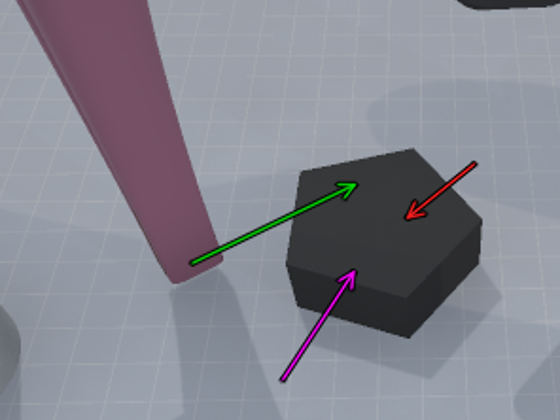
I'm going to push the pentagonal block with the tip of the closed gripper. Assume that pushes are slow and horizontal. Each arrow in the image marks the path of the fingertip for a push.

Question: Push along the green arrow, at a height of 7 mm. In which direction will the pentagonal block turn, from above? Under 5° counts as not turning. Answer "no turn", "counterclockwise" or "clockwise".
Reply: clockwise
